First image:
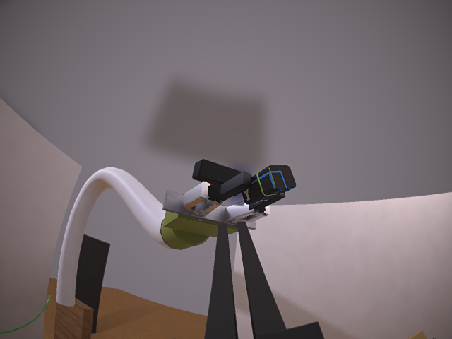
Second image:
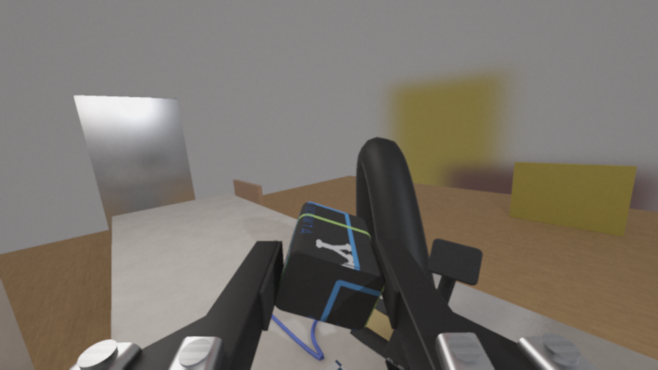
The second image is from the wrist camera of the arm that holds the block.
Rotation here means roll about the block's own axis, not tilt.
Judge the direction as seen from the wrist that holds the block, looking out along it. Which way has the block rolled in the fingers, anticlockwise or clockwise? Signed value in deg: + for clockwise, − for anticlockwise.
20

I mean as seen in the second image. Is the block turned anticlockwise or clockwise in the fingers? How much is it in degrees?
clockwise, 20 degrees
